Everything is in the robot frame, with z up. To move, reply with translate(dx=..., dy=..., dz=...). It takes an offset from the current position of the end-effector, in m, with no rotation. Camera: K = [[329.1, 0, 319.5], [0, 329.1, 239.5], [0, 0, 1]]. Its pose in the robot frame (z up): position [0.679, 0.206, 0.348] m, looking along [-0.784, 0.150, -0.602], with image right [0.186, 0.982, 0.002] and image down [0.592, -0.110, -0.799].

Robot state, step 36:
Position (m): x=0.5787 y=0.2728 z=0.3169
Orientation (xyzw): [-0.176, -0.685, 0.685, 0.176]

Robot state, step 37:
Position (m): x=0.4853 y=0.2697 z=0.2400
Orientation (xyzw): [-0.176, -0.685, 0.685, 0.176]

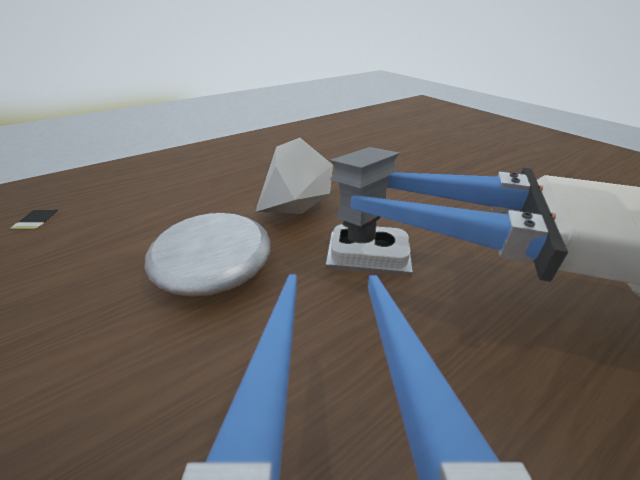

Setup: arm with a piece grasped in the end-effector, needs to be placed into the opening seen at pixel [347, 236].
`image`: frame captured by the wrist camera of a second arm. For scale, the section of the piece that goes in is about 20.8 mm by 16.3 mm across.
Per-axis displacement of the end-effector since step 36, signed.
x=-0.0934 y=-0.0031 z=-0.0769
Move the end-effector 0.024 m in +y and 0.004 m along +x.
translate(dx=0.0040, dy=0.0240, dz=0.0000)
